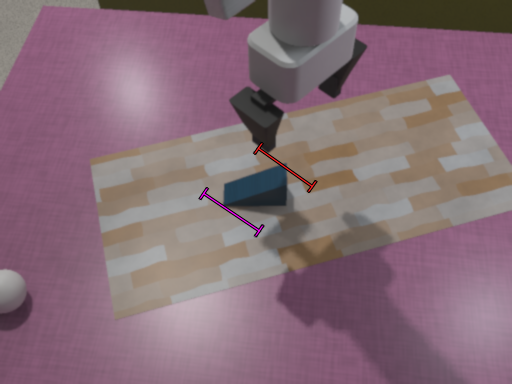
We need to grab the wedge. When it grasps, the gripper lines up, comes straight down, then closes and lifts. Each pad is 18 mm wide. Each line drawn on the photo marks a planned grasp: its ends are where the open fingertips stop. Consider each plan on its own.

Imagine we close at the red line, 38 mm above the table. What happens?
It slips out of the fingers as they lift.

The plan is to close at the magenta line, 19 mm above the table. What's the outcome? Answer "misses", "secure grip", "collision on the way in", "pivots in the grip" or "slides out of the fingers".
misses
